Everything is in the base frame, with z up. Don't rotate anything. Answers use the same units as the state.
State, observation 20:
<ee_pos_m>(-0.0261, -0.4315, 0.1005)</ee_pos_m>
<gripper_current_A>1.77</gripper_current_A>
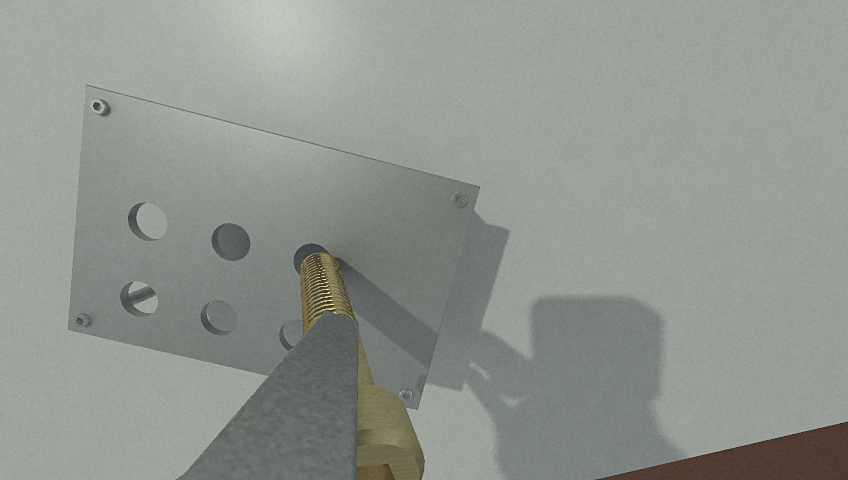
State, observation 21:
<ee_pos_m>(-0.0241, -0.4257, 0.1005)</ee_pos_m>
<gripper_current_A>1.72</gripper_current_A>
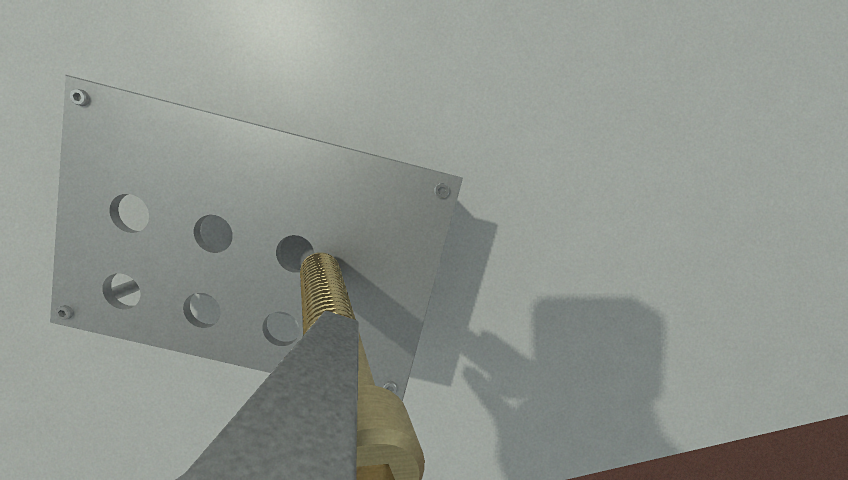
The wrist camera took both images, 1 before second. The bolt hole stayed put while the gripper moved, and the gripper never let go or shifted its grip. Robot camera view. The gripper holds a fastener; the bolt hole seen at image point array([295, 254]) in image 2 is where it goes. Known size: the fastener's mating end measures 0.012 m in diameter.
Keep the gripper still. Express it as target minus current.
(0.0000, 0.0000, 0.0000)

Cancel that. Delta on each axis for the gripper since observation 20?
(0.0020, 0.0058, 0.0000)
